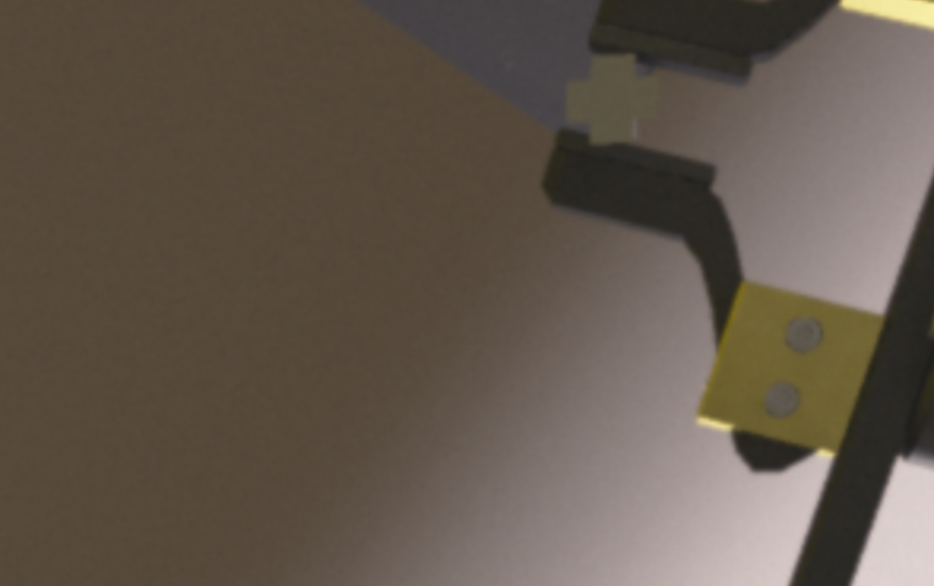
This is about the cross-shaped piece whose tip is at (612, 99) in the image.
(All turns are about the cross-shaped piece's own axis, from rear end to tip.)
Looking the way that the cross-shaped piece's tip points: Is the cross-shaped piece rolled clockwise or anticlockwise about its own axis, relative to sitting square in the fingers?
Clockwise
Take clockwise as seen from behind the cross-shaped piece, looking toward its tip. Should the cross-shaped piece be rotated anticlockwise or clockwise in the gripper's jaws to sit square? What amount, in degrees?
17.3 deg anticlockwise
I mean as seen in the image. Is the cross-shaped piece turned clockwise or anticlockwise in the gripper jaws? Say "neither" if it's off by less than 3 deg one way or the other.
Anticlockwise
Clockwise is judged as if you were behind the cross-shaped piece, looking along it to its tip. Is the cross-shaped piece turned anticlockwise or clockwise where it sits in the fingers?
Clockwise
